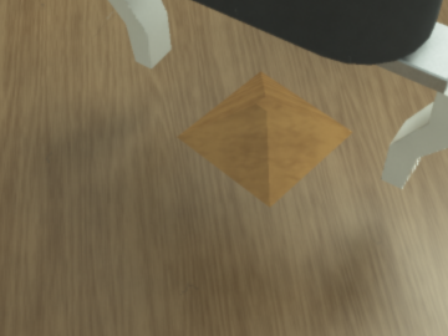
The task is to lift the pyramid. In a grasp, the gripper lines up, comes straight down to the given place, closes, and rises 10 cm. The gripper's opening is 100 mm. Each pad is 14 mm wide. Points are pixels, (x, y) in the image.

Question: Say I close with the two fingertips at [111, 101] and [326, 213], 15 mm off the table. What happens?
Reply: The fingers miss it, and close on air.
